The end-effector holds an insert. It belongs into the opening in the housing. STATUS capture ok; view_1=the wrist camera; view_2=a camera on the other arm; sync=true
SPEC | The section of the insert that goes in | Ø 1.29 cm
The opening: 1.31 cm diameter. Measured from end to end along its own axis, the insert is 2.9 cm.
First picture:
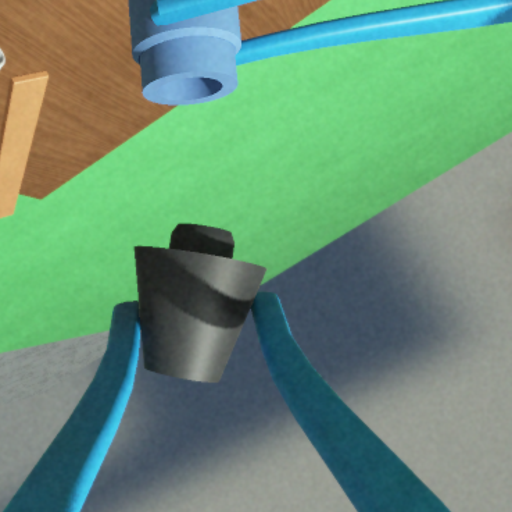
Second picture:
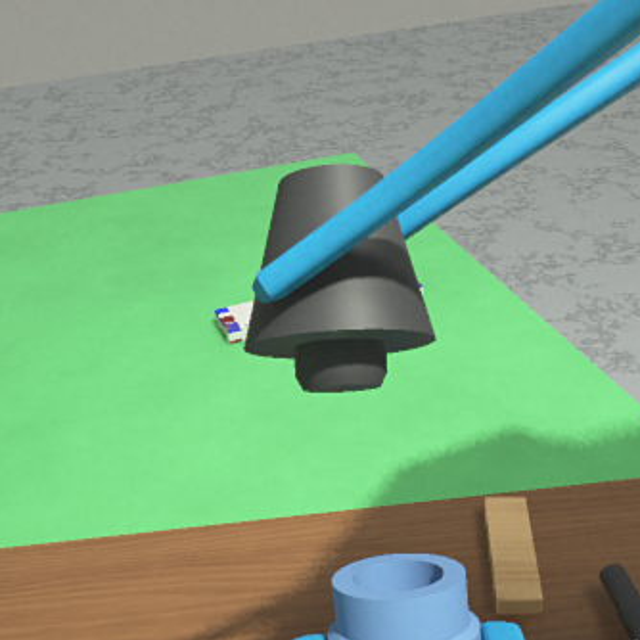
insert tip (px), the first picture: [204, 228]
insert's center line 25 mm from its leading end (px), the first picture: [184, 354]
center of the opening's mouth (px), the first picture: [189, 89]
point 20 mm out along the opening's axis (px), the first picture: [198, 186]

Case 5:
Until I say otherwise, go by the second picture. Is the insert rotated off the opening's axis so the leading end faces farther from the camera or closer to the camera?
closer

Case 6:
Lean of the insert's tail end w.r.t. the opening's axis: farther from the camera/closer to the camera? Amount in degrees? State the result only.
farther, 14°
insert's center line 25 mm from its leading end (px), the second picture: [332, 210]
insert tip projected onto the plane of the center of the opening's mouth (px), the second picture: [360, 576]

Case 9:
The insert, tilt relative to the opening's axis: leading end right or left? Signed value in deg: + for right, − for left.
-2
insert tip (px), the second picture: [341, 388]
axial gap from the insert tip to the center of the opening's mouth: 27.5 mm

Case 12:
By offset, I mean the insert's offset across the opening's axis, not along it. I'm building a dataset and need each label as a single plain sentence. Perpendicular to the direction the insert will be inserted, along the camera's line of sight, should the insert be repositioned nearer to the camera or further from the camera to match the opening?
It should be repositioned nearer to the camera.

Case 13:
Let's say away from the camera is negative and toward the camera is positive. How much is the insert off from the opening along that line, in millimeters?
-0.9 mm
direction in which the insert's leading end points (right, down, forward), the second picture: [0.05, 1.00, -0.02]
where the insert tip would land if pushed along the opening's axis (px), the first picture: [192, 98]
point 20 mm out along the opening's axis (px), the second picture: [386, 439]
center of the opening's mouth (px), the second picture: [398, 575]
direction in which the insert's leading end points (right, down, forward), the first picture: [0.17, -0.98, 0.14]

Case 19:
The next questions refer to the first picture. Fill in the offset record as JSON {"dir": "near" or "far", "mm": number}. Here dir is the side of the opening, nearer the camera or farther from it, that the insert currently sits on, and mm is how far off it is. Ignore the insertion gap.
{"dir": "far", "mm": 5.5}
